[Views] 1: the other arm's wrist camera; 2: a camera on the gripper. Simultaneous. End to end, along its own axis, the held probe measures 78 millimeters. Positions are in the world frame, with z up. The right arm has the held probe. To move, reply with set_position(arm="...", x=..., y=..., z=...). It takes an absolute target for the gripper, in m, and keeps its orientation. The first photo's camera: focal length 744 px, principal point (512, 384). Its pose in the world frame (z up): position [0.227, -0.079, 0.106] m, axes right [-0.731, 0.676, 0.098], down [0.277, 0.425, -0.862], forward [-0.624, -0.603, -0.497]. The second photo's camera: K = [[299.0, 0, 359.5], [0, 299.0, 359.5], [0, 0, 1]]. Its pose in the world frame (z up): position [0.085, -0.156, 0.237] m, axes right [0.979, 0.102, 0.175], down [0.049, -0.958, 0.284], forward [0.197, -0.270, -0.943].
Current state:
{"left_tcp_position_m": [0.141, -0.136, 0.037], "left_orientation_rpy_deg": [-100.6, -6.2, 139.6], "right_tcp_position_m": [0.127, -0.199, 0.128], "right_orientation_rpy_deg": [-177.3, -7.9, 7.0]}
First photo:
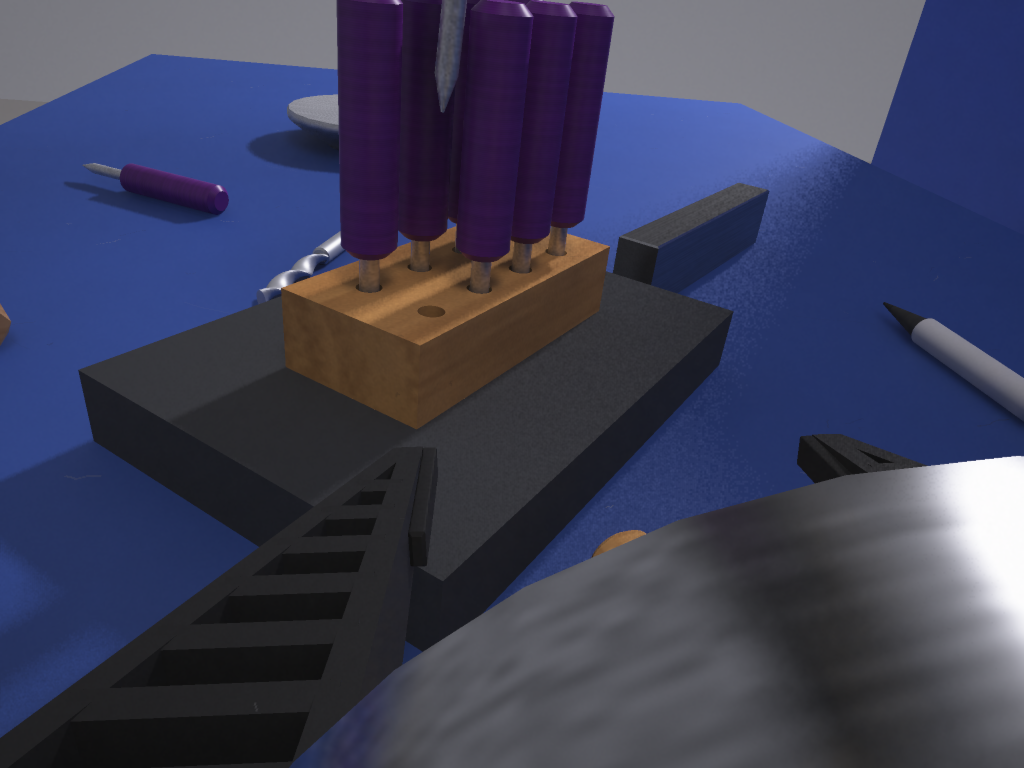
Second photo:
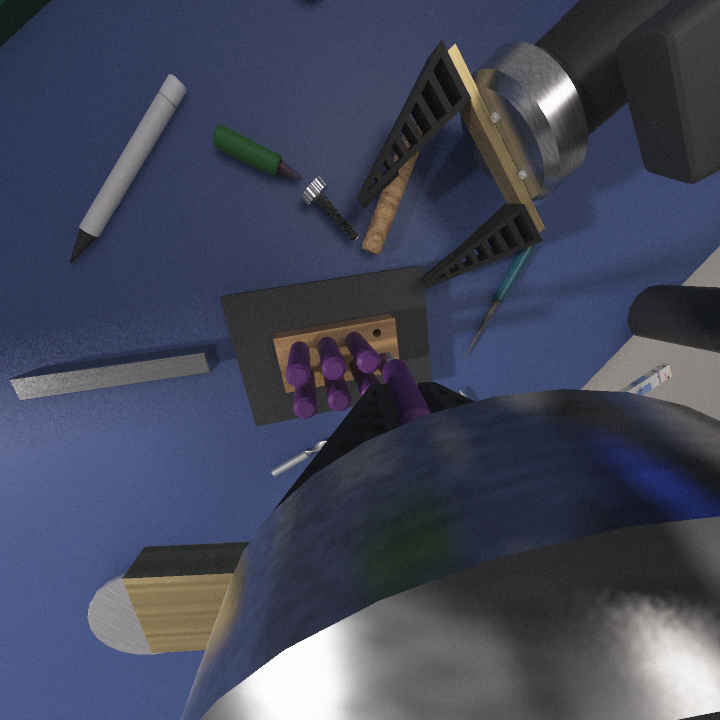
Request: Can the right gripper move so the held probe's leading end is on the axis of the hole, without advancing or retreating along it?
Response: set_position(arm="right", x=0.130, y=-0.196, z=0.128)
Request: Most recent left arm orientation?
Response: [-100.6, -6.2, 139.6]
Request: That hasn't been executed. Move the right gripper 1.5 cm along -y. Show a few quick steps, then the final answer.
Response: Now at [0.127, -0.199, 0.128]
Move by [0.000, -0.015, 0.000]
x: 0.127 + 0.000 = 0.127
y: -0.199 - 0.015 = -0.214
z: 0.128 + 0.000 = 0.128
=> set_position(arm="right", x=0.127, y=-0.214, z=0.128)
